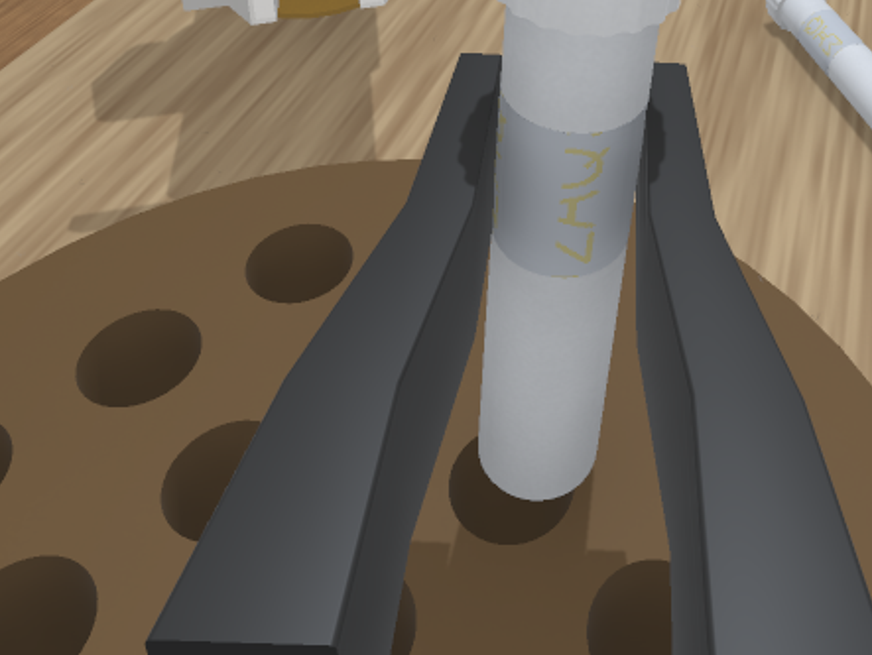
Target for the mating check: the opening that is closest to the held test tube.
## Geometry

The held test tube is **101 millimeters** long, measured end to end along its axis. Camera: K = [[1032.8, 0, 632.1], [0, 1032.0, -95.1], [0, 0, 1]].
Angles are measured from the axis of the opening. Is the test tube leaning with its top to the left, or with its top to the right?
Top to the right

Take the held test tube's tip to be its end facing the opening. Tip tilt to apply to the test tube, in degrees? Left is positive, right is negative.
-2°

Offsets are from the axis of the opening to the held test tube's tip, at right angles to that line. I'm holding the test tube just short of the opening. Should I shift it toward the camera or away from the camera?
I should shift it toward the camera.

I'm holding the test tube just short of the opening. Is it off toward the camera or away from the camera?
It's off away from the camera.

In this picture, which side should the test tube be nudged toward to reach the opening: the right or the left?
It should be nudged toward the left.

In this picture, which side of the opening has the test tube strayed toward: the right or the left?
It has strayed toward the right.

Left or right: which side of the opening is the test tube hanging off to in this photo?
right
